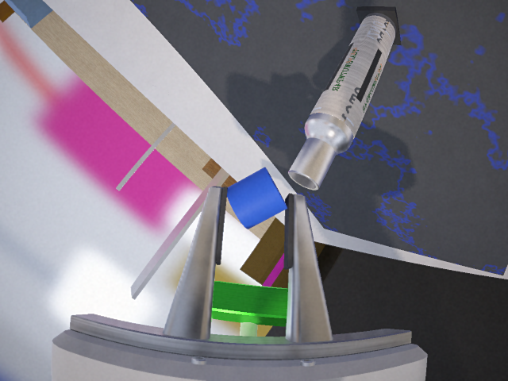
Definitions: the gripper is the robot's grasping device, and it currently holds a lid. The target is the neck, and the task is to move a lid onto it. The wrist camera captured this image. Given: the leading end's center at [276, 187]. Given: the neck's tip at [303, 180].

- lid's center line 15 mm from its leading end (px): [245, 204]
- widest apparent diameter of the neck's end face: 35 px
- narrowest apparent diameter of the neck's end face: 11 px
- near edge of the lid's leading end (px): [274, 183]
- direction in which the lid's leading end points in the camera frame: [0.87, -0.48, -0.11]
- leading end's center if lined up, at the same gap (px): [295, 194]
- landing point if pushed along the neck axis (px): [284, 174]

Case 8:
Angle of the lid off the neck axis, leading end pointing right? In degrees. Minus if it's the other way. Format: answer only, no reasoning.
32

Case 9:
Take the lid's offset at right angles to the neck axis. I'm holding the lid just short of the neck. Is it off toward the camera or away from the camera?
It's off away from the camera.

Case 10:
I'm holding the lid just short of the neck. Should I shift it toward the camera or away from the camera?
I should shift it toward the camera.

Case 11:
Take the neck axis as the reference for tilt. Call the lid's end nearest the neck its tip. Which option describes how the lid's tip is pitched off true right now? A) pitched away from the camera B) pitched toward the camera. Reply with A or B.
B

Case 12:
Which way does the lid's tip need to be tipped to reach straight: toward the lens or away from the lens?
Away from the lens, by 14°.

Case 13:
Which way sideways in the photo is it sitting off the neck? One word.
left
